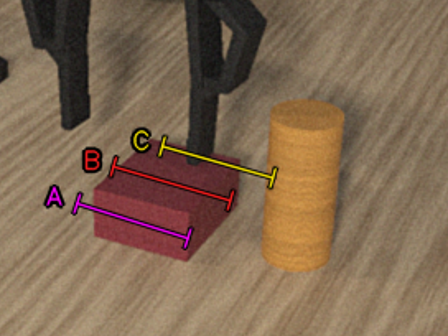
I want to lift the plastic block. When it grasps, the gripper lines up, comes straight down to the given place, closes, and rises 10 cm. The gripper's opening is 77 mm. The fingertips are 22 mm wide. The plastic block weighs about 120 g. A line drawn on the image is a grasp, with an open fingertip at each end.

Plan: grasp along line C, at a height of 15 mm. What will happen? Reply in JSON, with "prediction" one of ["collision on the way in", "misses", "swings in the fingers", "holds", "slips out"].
{"prediction": "misses"}
